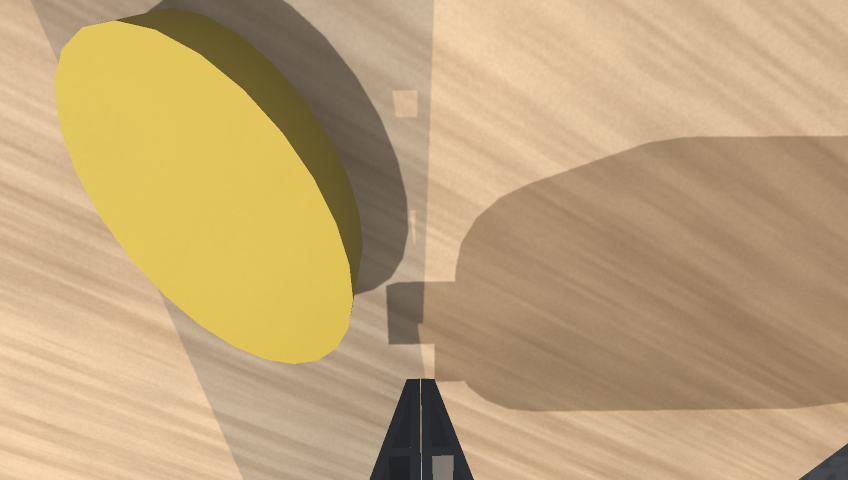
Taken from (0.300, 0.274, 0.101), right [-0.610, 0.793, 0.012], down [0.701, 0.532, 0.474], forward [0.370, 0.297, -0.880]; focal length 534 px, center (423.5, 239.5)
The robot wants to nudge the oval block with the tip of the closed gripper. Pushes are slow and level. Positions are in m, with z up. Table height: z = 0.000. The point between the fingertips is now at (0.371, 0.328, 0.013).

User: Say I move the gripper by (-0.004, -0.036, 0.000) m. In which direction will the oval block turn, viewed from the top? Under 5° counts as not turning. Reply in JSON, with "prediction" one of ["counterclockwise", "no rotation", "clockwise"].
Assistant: {"prediction": "clockwise"}

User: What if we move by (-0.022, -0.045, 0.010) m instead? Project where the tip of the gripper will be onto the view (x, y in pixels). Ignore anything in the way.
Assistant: (286, 249)

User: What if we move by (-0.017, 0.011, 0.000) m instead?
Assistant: (507, 378)
